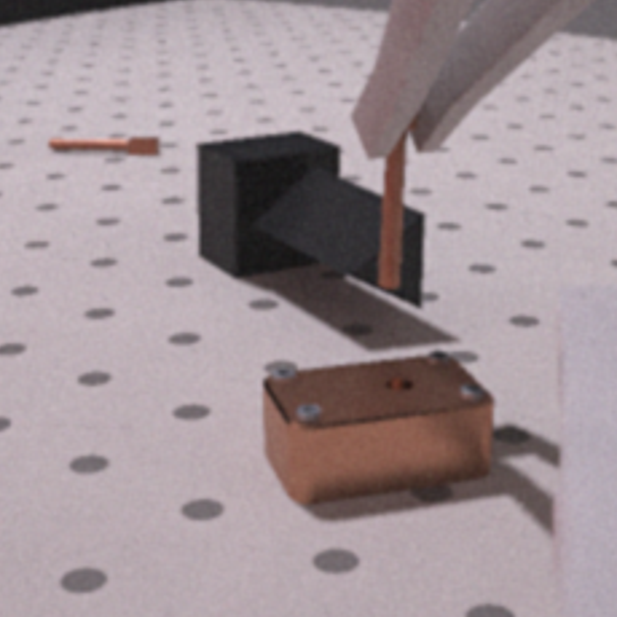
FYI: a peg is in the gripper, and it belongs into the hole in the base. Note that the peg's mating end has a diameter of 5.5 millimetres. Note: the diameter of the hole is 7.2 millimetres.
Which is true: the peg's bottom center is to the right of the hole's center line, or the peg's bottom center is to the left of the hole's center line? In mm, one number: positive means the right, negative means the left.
-3.2
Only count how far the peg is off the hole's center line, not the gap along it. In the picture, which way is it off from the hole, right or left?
left
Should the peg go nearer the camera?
Yes
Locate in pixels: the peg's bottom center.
(388, 285)
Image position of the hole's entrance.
(399, 384)
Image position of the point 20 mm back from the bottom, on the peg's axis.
(392, 213)
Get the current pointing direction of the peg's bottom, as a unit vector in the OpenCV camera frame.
[-0.08, 0.92, 0.38]
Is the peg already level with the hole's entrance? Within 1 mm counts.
No
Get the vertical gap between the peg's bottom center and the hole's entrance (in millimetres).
11.9
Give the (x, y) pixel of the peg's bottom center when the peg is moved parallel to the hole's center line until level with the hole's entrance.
(388, 327)
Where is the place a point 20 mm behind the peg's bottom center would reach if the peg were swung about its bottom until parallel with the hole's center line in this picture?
(390, 213)
